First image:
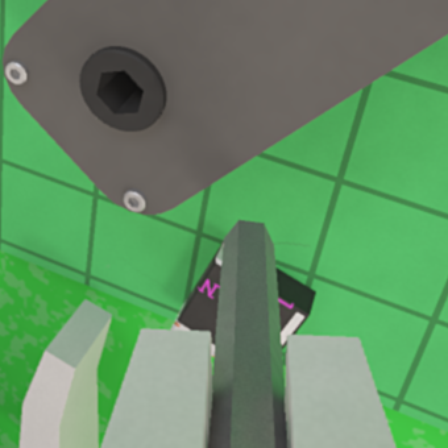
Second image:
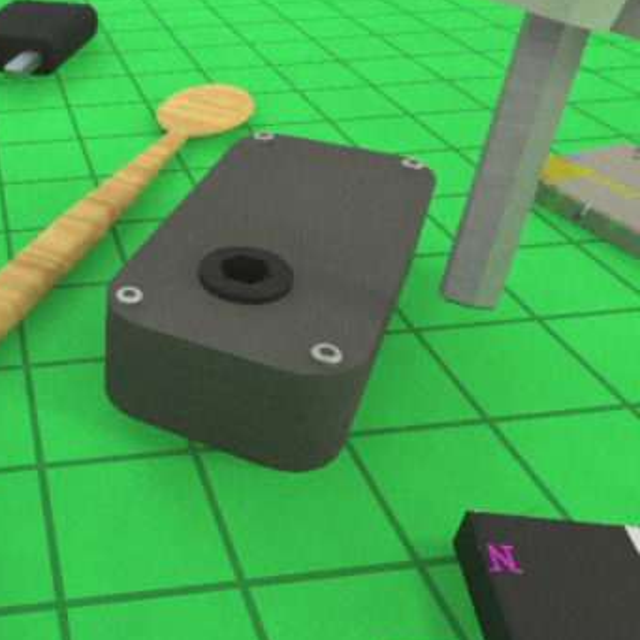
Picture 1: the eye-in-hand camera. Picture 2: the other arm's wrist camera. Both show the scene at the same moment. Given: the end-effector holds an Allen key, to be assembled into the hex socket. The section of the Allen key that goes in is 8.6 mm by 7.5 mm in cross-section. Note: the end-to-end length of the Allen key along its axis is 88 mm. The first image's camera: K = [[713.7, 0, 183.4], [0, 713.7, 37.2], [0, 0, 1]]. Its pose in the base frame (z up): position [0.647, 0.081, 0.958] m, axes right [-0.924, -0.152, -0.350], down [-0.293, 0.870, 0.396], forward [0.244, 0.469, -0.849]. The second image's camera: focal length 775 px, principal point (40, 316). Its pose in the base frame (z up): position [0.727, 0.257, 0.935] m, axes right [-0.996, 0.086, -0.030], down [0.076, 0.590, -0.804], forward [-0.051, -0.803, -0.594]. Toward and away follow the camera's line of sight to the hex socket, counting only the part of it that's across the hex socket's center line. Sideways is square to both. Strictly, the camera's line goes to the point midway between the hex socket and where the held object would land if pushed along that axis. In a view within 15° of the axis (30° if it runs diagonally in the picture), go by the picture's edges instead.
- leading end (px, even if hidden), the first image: (248, 240)
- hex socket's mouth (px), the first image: (119, 92)
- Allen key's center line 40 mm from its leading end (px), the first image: (248, 392)
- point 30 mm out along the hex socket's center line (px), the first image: (25, 194)
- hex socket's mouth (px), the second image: (245, 269)
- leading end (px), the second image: (465, 302)
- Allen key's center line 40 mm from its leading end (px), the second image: (555, 25)
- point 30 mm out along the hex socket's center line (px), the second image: (271, 99)
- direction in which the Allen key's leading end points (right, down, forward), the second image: [-0.15, 0.94, 0.30]
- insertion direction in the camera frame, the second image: [0.03, 0.80, 0.59]
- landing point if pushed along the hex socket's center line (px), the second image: (459, 319)
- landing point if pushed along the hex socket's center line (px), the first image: (253, 229)

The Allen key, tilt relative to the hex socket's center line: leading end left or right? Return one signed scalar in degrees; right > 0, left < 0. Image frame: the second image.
-1

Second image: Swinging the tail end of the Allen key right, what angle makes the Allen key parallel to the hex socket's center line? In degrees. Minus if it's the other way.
-1

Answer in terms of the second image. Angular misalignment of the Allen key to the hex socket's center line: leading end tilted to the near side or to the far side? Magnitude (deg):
near side, 22 deg

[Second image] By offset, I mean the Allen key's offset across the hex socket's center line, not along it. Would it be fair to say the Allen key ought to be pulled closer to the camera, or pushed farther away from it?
pushed

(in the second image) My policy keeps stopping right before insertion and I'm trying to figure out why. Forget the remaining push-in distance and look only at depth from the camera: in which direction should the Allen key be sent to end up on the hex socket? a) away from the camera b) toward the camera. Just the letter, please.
a

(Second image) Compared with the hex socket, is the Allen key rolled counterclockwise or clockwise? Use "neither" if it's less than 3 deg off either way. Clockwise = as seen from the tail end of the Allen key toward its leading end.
clockwise
